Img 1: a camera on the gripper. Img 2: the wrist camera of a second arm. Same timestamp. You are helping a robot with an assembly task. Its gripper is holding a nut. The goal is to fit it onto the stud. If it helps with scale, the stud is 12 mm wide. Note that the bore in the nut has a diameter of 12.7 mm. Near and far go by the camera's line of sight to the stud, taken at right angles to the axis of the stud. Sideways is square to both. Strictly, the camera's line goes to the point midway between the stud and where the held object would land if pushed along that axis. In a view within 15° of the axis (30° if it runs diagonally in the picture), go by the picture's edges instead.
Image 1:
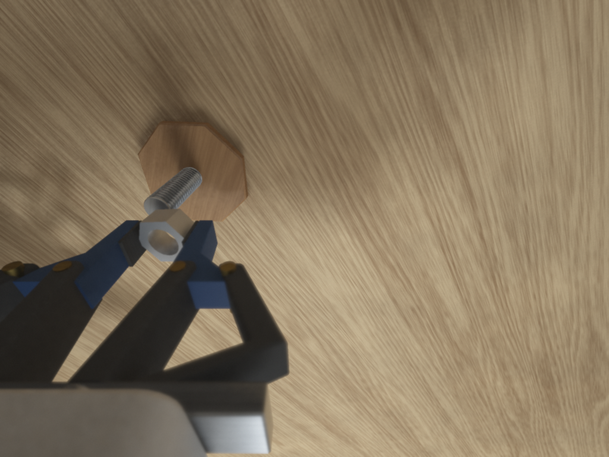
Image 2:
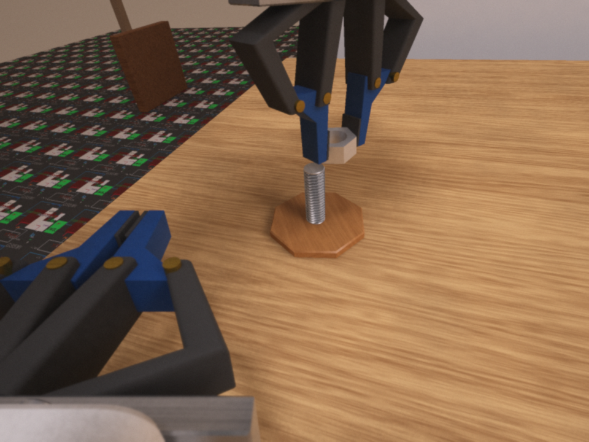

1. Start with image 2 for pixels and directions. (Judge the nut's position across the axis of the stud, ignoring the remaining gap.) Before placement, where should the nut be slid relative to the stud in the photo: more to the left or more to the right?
It should be slid more to the left.
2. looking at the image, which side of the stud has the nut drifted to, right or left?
right
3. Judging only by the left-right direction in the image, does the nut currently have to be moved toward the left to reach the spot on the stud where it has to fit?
Yes
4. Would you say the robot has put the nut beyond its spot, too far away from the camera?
Yes
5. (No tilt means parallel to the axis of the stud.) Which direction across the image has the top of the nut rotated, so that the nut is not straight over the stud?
Left
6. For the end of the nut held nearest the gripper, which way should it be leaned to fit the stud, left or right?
right
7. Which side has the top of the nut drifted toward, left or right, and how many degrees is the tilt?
Left, 3°
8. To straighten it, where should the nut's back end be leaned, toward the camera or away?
It should be leaned away from the camera.
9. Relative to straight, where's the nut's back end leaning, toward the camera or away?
It's leaning toward the camera.
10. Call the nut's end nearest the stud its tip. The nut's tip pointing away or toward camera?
away
